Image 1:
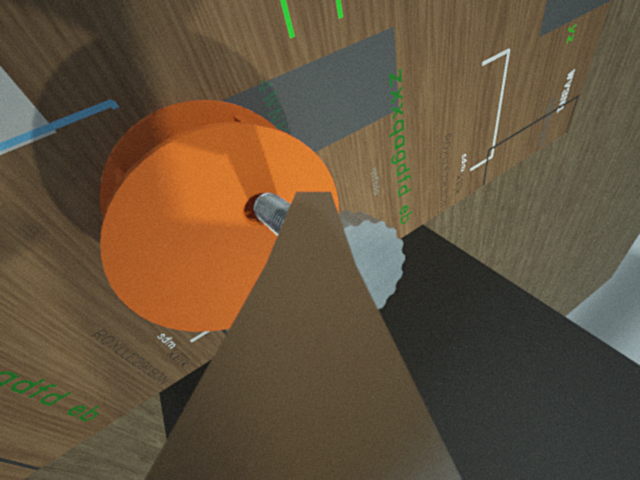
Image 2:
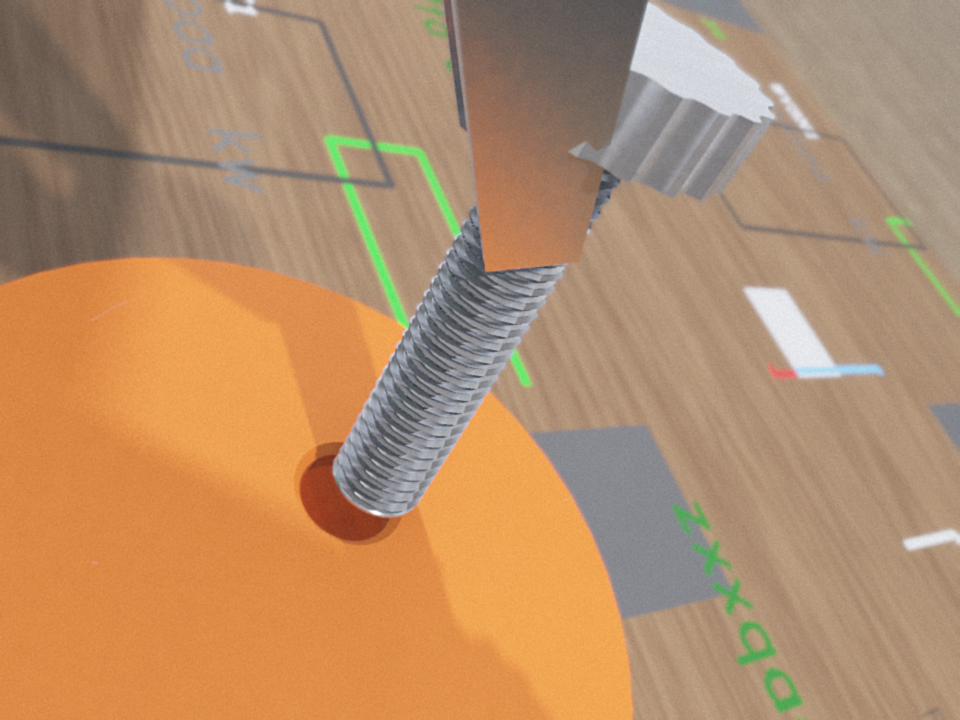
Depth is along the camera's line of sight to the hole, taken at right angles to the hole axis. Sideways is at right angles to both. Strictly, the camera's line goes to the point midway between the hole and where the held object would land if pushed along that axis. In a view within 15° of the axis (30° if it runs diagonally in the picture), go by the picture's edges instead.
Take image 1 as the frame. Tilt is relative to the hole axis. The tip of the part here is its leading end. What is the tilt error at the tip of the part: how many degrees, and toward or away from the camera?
9° away from the camera
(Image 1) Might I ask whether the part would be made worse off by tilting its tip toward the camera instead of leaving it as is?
No
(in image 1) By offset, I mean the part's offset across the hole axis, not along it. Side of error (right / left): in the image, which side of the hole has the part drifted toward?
Right
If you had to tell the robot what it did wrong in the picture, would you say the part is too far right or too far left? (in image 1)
I'd say it's too far right.
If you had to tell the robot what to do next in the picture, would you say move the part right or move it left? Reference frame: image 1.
I'd say move it left.
